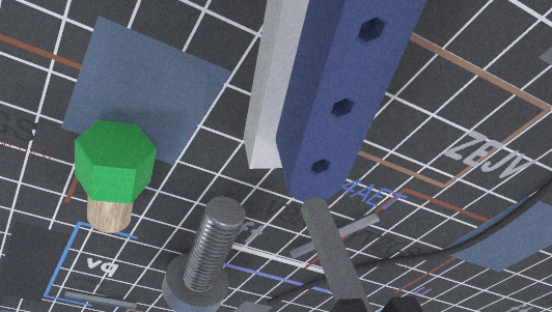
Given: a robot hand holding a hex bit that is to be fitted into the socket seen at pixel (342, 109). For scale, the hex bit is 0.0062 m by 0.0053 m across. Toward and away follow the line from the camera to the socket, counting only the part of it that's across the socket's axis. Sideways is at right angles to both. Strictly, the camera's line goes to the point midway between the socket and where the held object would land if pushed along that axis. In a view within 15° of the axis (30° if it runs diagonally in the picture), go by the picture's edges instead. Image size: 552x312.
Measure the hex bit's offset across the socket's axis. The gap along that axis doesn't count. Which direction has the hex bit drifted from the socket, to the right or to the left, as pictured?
It has drifted to the left.
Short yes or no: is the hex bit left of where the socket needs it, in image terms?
Yes
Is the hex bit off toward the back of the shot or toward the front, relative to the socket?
Toward the front
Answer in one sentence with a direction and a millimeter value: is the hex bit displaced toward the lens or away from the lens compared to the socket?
It is displaced 9 mm toward the lens.
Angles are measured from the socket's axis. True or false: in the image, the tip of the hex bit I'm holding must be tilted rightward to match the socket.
True
